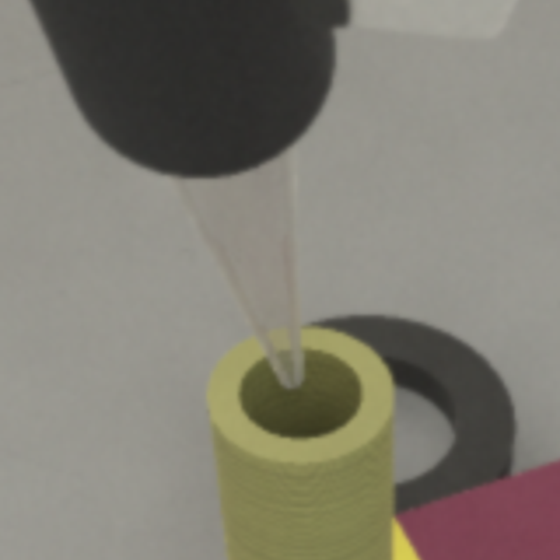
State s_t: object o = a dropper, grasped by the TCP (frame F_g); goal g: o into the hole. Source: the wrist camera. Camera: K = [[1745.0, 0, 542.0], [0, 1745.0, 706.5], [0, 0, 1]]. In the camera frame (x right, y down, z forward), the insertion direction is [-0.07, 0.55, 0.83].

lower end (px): (291, 377)
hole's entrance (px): (301, 392)
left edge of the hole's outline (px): (238, 395)
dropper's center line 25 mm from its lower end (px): (258, 259)
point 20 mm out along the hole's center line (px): (290, 211)
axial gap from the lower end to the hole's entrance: 5.9 mm
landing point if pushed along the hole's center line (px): (294, 426)
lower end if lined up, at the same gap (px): (298, 343)
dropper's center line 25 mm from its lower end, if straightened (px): (274, 127)
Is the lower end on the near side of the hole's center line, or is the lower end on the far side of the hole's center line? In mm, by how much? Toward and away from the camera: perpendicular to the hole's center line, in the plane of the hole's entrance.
3.8 mm to the near side
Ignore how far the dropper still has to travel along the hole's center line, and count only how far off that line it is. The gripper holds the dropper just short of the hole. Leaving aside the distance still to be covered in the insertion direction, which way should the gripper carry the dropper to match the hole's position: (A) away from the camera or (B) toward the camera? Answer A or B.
A
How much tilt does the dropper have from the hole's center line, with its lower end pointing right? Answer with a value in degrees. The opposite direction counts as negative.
4
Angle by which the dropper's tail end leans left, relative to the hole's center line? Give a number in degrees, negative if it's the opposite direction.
4
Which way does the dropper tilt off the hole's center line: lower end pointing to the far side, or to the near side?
far side
